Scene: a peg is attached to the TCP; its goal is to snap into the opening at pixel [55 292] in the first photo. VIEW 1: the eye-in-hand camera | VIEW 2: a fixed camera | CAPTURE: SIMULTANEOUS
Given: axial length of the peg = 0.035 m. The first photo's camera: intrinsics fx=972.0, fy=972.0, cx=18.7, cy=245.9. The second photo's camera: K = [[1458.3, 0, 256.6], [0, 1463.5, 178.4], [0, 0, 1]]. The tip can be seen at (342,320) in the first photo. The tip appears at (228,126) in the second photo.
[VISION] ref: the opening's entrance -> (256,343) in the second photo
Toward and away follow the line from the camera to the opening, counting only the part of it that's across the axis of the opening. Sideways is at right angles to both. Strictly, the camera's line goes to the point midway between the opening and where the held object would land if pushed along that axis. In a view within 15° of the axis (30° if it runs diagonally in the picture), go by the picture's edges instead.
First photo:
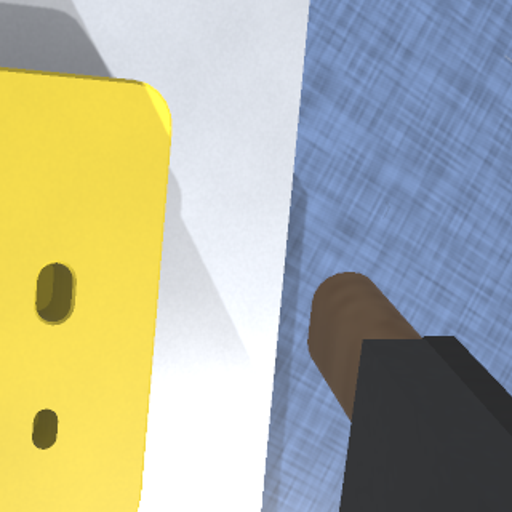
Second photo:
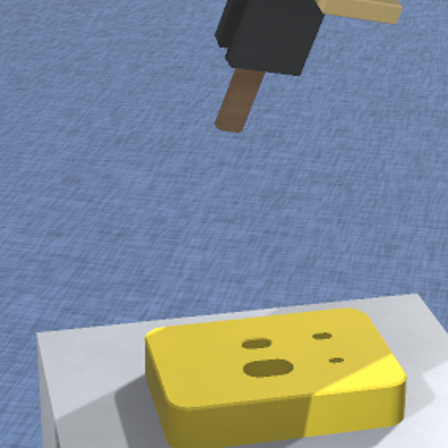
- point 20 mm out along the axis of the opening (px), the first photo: (97,313)
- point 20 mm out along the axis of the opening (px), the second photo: (256,290)
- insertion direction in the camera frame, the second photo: [-0.01, 0.92, 0.38]
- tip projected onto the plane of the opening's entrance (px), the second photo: (227,346)
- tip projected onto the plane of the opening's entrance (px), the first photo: (59,234)
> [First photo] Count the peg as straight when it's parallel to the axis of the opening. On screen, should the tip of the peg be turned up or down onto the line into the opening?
down
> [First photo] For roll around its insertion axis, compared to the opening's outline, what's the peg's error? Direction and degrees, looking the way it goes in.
Counterclockwise 6°
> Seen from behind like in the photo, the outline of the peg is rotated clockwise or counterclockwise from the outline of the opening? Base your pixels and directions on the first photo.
counterclockwise
